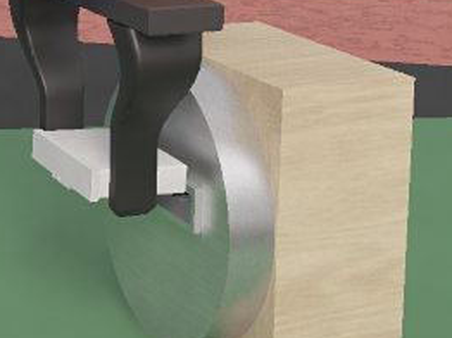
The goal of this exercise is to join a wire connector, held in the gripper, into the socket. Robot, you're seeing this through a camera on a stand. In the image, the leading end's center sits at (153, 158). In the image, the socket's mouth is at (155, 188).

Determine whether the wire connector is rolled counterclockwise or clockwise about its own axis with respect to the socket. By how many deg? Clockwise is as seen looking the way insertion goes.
0 degrees
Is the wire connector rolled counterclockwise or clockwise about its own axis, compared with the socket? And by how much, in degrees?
0 degrees
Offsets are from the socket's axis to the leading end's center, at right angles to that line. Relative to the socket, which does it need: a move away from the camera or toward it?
away
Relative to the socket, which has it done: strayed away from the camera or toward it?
toward
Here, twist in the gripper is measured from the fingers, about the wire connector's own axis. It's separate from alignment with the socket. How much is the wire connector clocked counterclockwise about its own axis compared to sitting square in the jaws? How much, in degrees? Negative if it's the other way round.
0
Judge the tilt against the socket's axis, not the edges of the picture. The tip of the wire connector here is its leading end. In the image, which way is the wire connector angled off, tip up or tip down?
Tip down
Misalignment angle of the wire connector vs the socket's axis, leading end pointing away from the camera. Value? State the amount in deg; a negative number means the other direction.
-1
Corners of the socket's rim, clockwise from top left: (122, 154), (191, 195), (190, 225), (122, 181)
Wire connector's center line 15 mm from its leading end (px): (96, 161)
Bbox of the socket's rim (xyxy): [122, 154, 191, 225]
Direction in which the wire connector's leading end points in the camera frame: [0.93, -0.01, 0.37]
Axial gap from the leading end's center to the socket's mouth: 1.9 mm
